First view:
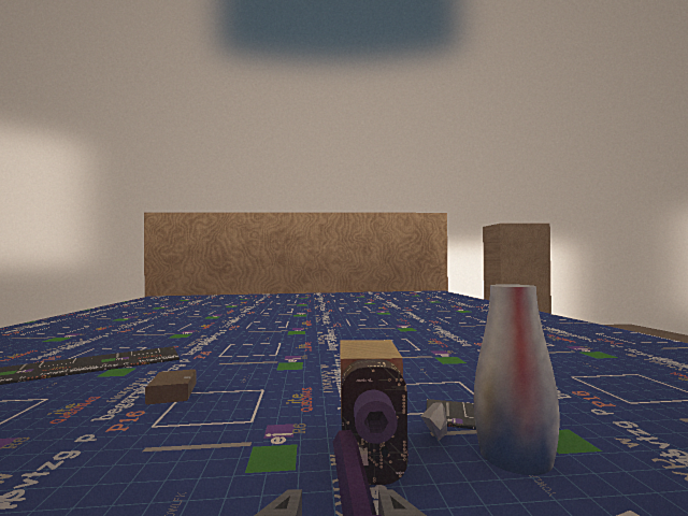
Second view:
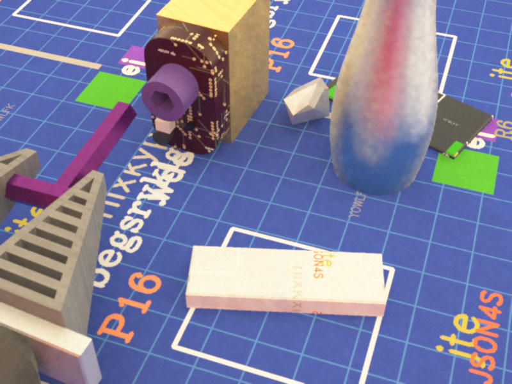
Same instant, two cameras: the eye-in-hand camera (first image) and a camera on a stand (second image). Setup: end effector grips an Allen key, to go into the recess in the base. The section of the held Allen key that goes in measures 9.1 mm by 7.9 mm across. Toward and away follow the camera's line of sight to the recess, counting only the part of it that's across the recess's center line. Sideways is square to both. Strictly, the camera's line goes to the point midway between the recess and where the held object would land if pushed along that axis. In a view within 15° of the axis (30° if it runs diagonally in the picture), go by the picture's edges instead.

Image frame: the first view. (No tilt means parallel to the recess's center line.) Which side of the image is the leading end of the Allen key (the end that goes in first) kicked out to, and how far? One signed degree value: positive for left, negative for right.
5°
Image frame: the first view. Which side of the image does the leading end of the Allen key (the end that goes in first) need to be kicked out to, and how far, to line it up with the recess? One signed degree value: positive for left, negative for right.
-5°
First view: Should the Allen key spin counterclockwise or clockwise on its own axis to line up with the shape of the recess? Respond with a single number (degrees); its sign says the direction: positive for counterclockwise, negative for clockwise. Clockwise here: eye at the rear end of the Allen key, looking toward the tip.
1
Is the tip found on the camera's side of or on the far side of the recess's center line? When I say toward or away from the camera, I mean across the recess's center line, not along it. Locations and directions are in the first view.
far side
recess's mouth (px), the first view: (376, 422)
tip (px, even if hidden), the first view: (344, 440)
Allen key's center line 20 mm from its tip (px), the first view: (351, 471)
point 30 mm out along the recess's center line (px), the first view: (386, 467)
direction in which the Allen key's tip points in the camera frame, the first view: [-0.09, 0.00, 1.00]
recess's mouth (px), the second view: (162, 102)
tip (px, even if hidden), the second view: (126, 110)
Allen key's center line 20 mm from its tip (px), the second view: (99, 145)
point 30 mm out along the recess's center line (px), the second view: (116, 153)
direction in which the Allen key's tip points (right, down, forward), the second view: [0.32, -0.67, 0.67]
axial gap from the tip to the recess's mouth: 4.6 mm
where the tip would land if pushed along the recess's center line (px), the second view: (132, 103)
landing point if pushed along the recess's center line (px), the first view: (344, 434)
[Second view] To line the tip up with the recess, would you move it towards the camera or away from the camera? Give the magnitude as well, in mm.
11.0 mm towards
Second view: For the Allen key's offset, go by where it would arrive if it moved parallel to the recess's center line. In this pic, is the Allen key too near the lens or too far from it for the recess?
Too far
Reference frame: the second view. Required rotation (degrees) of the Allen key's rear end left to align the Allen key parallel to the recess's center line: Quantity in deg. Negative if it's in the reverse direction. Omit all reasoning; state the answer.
4
